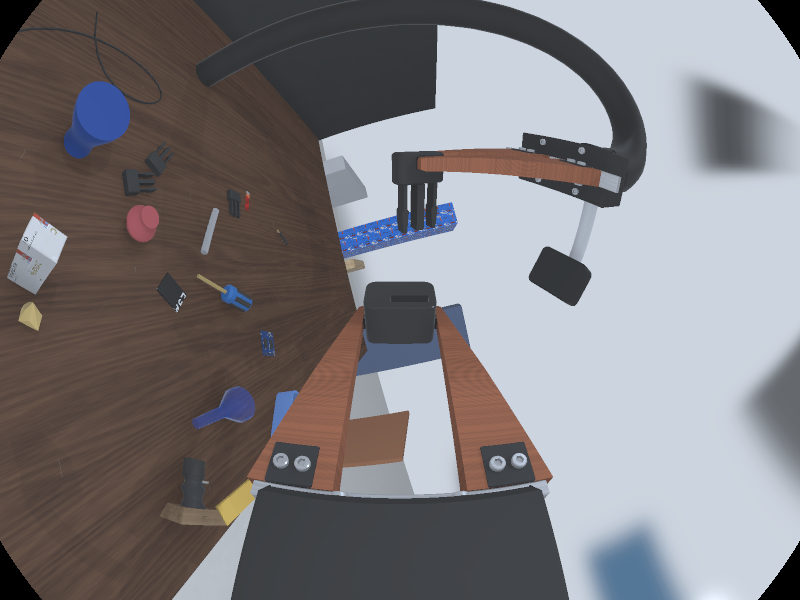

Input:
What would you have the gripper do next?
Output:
Roll the held clip 28.8° clockwise, as seen from its rear end. Move the held clip 0.29 cm to the left and 0.50 cm nearer to the camera. Then push it straight in.
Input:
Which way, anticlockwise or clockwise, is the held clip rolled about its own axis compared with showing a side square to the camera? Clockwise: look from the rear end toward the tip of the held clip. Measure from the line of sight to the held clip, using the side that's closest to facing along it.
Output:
Anticlockwise
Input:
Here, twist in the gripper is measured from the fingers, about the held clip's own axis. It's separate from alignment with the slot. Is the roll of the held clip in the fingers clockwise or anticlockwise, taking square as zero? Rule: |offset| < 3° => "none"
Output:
none
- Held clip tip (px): (416, 228)
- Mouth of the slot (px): (409, 298)
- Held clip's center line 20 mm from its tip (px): (417, 190)
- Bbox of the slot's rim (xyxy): [390, 295, 429, 302]
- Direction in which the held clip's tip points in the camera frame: [0.00, 0.83, 0.56]
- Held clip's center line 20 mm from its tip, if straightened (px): (417, 190)
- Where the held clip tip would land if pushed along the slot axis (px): (414, 293)
